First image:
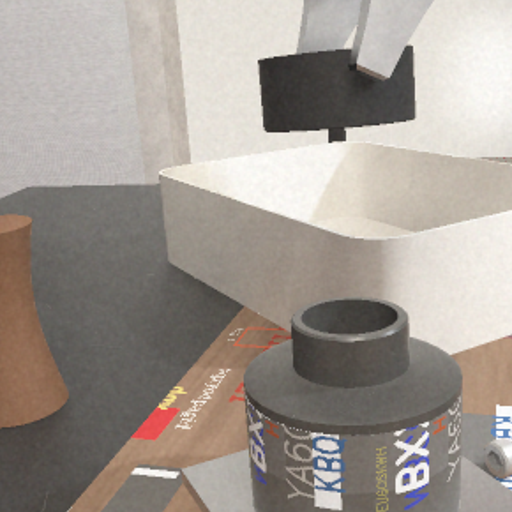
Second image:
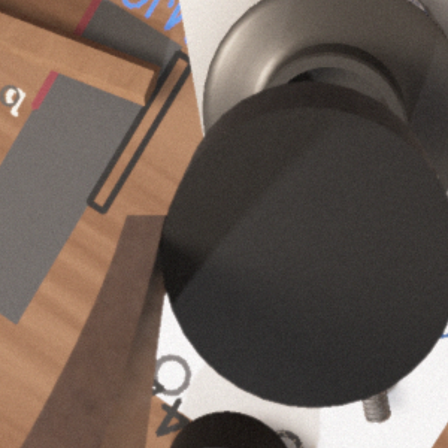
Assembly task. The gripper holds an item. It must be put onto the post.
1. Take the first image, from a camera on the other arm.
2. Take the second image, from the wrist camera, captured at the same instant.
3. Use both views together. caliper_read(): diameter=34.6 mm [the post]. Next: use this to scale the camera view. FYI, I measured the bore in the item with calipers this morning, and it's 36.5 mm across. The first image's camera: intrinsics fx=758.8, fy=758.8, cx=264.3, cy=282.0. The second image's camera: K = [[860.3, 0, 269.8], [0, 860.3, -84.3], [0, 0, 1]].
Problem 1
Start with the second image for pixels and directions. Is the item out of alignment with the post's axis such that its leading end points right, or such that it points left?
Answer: left

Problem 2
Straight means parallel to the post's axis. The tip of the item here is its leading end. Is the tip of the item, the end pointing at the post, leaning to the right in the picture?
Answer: No

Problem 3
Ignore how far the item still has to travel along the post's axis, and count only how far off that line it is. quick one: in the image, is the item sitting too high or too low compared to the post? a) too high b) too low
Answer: a

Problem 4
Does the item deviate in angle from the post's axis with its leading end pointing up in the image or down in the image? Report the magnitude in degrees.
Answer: 0°
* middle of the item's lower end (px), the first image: (339, 124)
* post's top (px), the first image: (349, 315)
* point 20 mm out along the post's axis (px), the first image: (347, 250)
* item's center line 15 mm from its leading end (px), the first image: (335, 67)
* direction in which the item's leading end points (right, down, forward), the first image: [0.09, 0.97, 0.24]
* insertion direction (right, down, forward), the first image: [0.06, 0.95, 0.32]
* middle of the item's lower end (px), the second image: (310, 211)
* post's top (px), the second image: (329, 131)
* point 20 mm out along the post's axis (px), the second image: (324, 156)
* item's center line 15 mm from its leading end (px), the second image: (310, 248)
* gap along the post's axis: 55.5 mm
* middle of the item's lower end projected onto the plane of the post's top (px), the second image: (329, 125)
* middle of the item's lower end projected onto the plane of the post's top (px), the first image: (345, 316)
